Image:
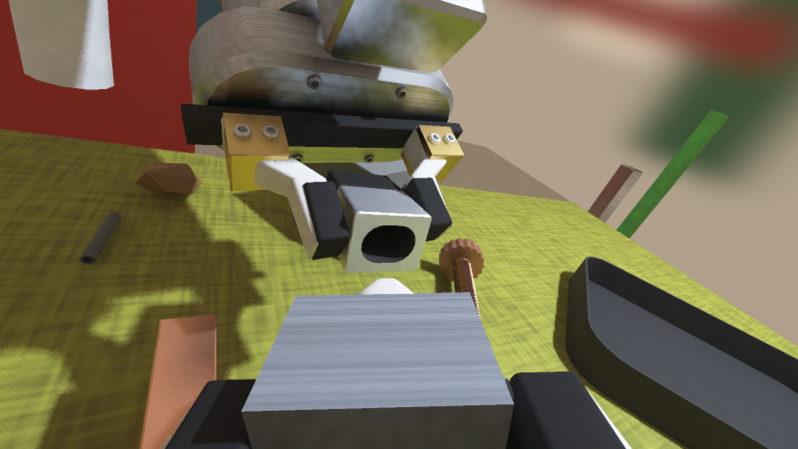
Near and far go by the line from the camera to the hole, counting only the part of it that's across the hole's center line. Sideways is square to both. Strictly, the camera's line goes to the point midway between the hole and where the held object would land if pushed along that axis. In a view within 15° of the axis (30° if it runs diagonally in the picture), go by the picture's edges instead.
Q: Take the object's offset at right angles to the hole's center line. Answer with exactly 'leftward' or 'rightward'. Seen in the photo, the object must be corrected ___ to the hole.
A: rightward

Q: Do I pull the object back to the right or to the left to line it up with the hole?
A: right

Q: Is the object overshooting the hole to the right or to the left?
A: left

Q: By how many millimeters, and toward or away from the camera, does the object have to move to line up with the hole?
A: 4.6 mm away from the camera.

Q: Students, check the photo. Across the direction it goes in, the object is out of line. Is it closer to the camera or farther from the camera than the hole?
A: Closer

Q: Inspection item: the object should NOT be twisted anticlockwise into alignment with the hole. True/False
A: True

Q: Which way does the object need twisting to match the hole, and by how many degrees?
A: Clockwise, 12.9°

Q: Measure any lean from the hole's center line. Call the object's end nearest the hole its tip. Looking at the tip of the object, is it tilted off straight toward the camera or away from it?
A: Away

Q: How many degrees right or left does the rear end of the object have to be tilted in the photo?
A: 15.9° right.

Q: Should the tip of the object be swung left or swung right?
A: It should be swung left.

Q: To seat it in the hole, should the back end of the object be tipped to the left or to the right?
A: right
